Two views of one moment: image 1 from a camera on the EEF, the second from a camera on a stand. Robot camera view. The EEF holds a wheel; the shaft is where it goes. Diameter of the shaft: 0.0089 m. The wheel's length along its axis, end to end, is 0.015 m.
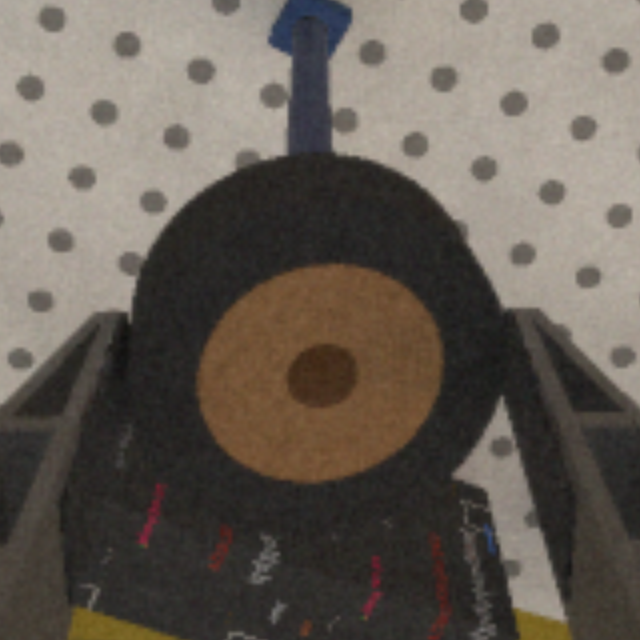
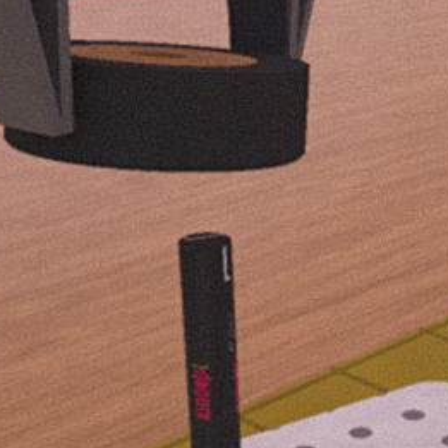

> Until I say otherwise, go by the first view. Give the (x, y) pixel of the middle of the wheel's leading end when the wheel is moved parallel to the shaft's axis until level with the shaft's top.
(307, 256)
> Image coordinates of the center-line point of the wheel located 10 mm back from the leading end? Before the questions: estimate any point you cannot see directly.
(316, 352)
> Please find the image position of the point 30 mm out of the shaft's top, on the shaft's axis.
(306, 442)
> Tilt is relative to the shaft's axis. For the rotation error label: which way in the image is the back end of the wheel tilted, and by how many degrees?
Right, 8°
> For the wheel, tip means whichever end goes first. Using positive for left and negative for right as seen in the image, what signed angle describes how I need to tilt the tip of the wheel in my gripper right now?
-8°
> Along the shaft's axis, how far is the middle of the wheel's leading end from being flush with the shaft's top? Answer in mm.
14.6 mm
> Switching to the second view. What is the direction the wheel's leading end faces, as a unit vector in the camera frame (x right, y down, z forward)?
[-0.08, 0.96, 0.28]
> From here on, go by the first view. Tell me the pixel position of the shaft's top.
(307, 307)
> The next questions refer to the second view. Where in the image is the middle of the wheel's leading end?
(157, 146)
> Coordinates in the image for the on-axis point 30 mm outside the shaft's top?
(195, 61)
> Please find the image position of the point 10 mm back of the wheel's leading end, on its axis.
(159, 86)
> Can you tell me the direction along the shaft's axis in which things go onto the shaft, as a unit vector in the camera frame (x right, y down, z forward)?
[-0.01, 0.92, 0.40]
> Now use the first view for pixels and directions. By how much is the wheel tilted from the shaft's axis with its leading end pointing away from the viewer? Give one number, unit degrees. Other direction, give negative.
+1
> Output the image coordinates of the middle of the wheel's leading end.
(306, 310)
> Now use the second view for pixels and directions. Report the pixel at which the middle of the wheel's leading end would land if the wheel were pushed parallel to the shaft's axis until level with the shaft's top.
(163, 230)
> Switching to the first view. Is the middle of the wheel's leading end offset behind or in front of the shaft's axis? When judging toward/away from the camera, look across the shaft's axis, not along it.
in front
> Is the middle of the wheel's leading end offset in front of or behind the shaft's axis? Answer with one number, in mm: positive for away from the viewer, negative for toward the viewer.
-9.2
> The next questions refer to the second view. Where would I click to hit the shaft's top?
(205, 241)
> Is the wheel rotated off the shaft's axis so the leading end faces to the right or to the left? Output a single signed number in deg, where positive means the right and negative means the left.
-5
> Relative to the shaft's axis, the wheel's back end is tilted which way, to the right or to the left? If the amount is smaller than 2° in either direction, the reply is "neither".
right
